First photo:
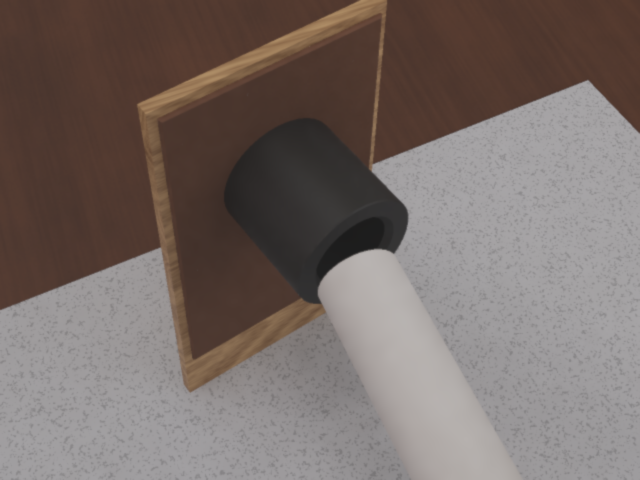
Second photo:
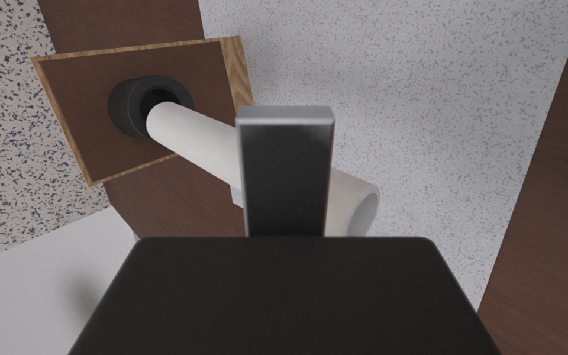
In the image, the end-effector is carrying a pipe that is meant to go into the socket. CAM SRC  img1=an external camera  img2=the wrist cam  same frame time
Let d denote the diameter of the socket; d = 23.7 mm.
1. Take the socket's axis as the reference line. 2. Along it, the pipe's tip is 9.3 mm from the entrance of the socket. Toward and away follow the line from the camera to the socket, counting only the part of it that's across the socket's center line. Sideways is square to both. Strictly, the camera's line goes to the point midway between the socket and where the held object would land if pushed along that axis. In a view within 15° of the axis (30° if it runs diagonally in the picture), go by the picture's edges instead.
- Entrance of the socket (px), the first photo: (354, 253)
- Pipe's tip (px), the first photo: (357, 278)
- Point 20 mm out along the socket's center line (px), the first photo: (399, 302)
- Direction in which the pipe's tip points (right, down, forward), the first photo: [-0.39, -0.75, 0.54]
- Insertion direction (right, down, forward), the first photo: [-0.58, -0.65, 0.48]
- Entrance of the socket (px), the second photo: (164, 109)
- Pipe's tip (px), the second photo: (167, 123)
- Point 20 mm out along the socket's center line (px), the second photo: (179, 110)
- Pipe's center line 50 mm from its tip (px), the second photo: (222, 150)
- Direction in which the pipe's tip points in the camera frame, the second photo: [-0.74, -0.35, 0.58]
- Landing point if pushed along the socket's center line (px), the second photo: (160, 122)
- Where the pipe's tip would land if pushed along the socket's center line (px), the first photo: (337, 255)

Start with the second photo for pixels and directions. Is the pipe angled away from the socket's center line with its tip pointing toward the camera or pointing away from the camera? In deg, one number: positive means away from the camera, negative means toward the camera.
-5

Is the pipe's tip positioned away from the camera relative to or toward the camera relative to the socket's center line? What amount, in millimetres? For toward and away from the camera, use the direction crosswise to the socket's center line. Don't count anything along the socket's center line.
Toward, 2 mm

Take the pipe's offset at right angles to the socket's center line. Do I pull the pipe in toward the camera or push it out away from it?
Push it out away from the camera, 2 mm.

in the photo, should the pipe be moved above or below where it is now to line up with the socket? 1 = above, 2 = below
1

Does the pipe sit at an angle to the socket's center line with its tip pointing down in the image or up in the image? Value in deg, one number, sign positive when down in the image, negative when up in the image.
-12

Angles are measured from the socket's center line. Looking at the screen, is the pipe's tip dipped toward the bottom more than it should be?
No

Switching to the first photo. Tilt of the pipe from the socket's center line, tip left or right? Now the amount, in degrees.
Right, 12°

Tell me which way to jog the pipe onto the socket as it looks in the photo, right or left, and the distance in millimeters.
Right, 4 millimeters

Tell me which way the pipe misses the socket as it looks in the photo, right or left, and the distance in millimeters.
Left, 4 millimeters
